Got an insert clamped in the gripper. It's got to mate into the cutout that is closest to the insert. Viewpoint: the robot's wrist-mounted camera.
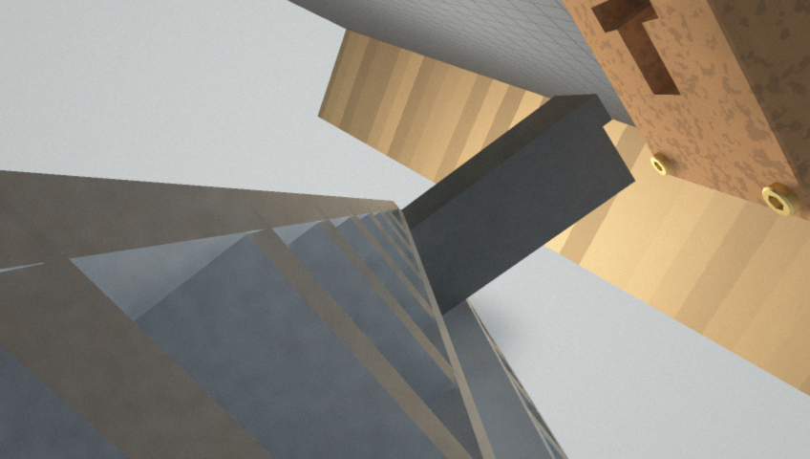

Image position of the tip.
(599, 137)

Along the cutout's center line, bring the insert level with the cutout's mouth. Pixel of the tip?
(658, 95)

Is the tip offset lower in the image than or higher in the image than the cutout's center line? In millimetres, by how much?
11.3 mm lower

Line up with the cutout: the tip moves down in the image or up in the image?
Up

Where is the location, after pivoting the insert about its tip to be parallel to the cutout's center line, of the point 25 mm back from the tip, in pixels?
(512, 197)

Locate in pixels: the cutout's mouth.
(640, 47)

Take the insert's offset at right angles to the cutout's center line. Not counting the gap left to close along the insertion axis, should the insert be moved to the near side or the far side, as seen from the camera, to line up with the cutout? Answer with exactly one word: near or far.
near

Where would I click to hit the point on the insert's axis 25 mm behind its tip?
(513, 198)

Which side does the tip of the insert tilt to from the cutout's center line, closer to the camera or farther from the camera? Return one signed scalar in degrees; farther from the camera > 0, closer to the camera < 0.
3

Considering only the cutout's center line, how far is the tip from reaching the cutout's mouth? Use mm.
16.0 mm

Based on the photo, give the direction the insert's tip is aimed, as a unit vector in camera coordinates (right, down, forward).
[0.80, -0.59, -0.13]
